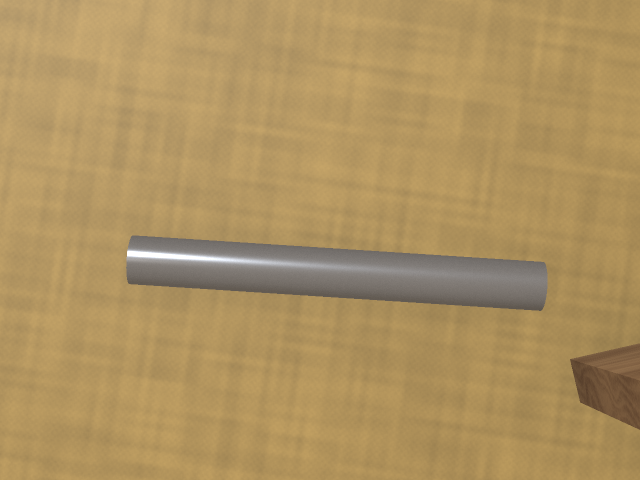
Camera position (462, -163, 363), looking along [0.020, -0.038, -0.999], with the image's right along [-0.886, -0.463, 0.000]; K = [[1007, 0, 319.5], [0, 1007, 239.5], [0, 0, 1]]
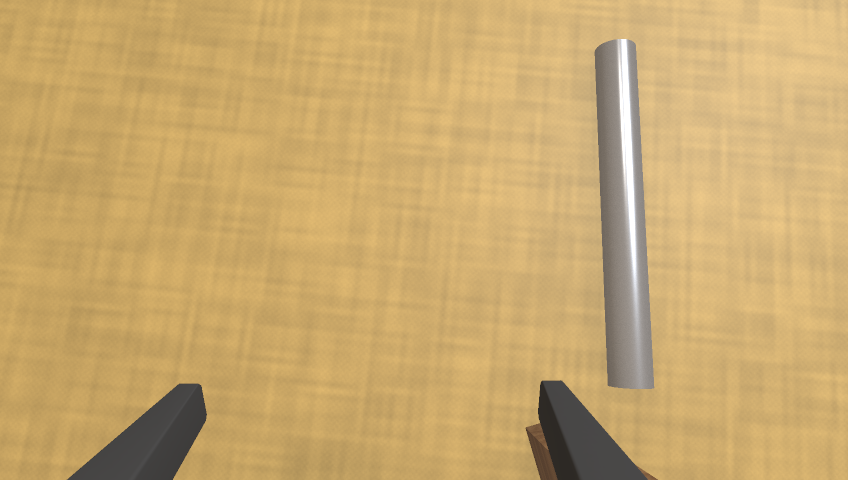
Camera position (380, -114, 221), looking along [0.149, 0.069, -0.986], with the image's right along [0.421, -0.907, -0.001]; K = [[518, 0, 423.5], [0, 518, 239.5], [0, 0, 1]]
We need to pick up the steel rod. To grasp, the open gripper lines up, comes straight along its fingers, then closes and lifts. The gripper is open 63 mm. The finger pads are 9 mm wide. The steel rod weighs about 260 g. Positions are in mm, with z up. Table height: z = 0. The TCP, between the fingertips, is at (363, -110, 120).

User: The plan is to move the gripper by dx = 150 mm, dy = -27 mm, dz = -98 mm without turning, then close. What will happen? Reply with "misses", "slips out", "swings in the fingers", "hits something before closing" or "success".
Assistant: misses
